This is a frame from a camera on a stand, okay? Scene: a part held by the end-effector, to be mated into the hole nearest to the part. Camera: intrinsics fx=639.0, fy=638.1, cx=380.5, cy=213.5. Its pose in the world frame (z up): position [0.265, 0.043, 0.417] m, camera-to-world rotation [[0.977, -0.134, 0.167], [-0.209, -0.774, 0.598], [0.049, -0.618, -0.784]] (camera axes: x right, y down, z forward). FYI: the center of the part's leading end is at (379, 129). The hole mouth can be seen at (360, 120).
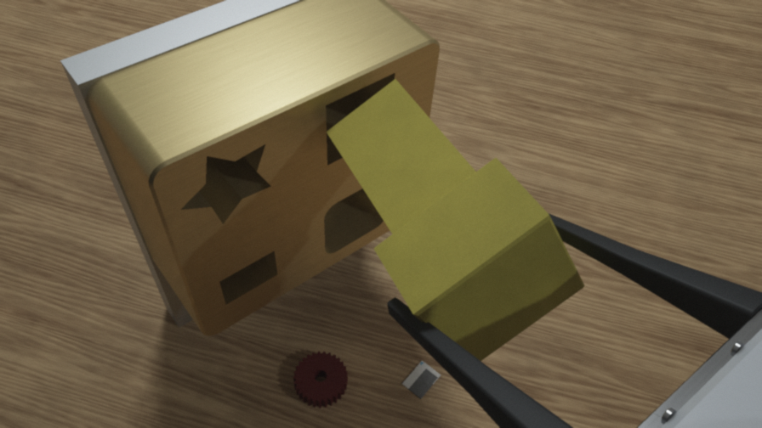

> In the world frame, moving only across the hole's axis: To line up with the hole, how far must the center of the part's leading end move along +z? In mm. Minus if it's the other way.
-5
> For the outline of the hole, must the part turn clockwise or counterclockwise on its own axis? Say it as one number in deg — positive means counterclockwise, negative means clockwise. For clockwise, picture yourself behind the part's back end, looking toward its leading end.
-27
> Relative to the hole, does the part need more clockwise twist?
Yes.
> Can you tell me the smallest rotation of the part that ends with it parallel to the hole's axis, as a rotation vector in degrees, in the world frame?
[8, 4, 14]
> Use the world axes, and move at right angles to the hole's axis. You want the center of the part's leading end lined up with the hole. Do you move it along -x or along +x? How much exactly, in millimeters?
0 mm
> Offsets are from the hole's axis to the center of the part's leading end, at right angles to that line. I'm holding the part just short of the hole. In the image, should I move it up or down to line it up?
down
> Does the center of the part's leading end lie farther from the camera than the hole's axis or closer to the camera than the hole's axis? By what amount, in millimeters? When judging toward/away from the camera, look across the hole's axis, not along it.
closer, 4 mm
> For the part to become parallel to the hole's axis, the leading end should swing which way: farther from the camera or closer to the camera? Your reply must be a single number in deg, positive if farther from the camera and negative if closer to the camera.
-15
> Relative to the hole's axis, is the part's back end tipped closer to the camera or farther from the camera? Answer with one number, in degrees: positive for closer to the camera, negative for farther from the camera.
15
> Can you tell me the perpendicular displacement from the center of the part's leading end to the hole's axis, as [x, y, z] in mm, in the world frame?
[0.0, 0.0, -5.1]
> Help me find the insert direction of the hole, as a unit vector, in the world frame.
[-0.44, 0.90, 0.00]
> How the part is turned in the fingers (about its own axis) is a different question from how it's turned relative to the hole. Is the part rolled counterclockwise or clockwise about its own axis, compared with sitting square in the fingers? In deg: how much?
counterclockwise, 28°
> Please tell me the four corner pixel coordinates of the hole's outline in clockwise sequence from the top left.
(325, 105), (395, 72), (390, 133), (327, 165)
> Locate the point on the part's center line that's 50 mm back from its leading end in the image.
(425, 191)
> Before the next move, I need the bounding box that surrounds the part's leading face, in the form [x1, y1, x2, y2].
[328, 80, 425, 174]
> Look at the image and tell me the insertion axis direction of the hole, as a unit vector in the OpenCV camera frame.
[-0.61, -0.64, 0.46]
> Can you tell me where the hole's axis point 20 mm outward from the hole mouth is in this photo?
(384, 143)
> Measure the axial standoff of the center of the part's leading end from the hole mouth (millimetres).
15 mm
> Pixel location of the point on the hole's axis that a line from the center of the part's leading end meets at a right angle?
(378, 137)
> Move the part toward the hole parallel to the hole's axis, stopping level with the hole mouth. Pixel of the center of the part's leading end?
(360, 112)
